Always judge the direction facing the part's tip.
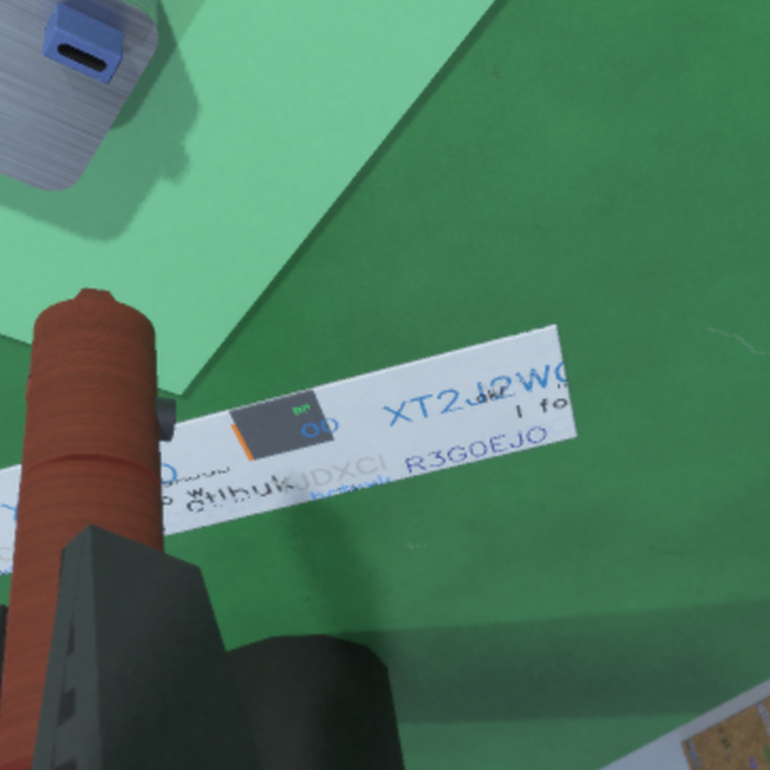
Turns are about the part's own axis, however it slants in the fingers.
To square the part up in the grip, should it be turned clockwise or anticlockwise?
Anticlockwise

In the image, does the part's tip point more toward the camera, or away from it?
Away
